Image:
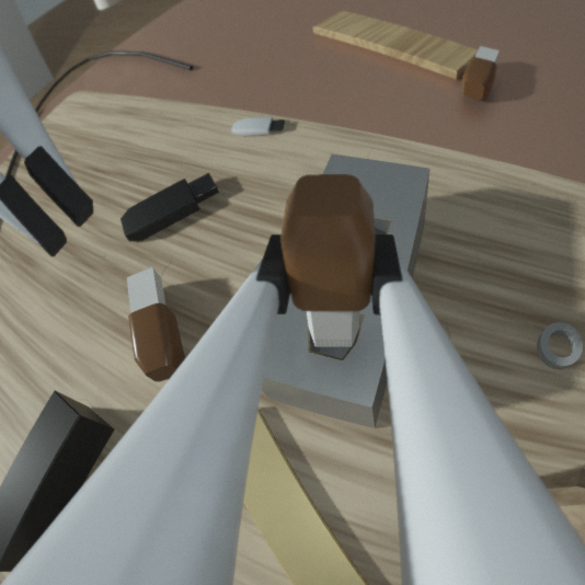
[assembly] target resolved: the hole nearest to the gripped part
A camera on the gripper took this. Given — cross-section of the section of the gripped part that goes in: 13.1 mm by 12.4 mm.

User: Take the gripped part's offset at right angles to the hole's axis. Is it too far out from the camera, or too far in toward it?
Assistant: Too far in toward the camera, 2.1 mm.

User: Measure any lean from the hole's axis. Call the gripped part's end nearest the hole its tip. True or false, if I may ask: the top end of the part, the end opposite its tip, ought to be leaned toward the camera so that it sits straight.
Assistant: True

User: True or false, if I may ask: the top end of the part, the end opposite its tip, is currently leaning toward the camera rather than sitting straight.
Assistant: False

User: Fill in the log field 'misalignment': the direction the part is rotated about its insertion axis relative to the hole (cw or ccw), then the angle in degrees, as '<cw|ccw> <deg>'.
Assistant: ccw 16

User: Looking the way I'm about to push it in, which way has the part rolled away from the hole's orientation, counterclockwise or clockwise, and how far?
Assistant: Counterclockwise, 16°.

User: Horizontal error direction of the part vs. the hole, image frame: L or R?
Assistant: R

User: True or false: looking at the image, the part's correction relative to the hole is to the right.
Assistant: False

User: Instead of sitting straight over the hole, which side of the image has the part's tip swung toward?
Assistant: Left

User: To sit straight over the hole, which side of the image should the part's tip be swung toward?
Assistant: Right
